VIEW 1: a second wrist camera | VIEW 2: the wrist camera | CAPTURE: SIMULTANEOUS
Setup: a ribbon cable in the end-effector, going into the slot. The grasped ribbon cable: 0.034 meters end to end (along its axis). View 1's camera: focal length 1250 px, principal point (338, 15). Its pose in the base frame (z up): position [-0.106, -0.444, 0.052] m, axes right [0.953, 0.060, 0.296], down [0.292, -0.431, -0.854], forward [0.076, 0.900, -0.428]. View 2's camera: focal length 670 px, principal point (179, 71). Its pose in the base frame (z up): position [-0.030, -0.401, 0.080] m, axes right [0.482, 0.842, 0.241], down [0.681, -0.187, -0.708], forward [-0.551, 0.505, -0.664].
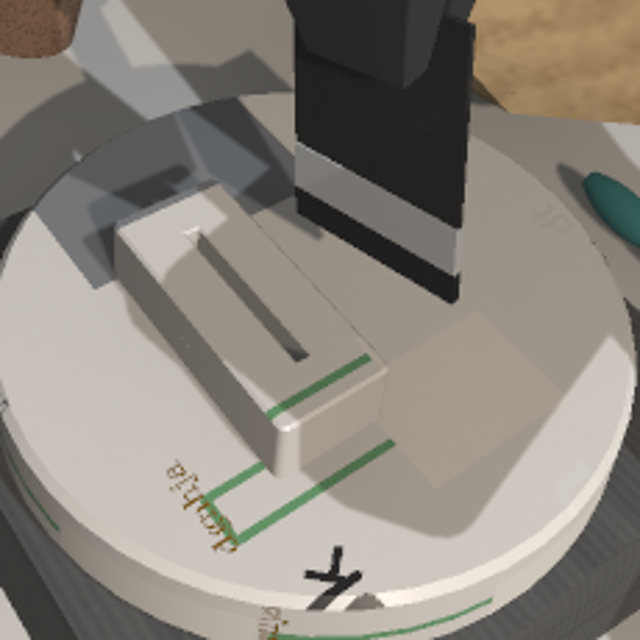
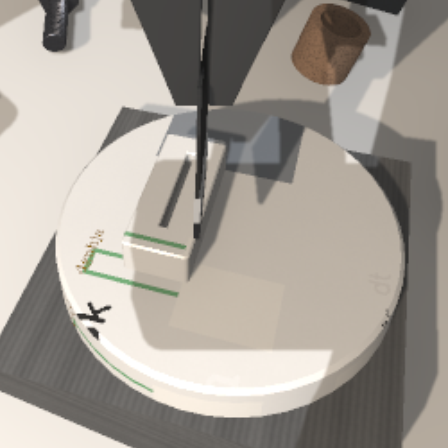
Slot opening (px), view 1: (245, 290)
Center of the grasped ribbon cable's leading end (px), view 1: (373, 254)
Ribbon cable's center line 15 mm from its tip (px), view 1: (376, 143)
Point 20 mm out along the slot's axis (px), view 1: (254, 164)
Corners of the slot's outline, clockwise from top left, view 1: (186, 233), (198, 227), (309, 353), (296, 360)
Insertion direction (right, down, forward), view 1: [-0.10, 0.80, 0.59]
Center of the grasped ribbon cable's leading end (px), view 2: (200, 199)
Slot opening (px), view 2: (177, 187)
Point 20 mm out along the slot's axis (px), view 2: (177, 123)
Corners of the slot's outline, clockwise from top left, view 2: (187, 152), (194, 154), (167, 227), (159, 225)
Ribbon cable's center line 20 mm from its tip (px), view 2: (202, 118)
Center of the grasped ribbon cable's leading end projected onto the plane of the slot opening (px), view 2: (200, 235)
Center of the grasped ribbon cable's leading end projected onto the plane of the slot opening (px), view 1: (362, 325)
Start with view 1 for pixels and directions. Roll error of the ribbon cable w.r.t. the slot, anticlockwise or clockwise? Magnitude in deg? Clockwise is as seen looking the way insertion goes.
11° anticlockwise
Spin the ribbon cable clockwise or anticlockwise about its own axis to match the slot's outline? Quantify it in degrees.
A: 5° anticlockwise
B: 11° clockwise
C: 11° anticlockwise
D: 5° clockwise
B
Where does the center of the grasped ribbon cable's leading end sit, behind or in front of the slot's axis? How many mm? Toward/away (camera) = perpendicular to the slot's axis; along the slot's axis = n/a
3 mm in front
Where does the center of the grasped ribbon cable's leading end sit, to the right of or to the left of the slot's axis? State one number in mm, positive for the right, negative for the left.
14
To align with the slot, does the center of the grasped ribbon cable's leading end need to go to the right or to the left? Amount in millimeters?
14 mm left
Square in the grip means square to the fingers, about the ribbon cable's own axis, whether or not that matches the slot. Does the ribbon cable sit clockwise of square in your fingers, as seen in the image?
Yes
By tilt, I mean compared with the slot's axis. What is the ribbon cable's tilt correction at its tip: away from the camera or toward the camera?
The tip needs 4° away from the camera.
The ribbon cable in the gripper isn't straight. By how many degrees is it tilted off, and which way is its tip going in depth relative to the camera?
4°, tip toward the camera
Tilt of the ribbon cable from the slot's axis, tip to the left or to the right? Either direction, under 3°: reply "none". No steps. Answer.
Right
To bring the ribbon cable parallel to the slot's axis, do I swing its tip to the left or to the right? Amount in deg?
6° left
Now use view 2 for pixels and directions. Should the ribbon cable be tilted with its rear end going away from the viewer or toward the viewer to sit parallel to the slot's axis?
Toward
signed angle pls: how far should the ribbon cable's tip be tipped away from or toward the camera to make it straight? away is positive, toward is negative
+7°
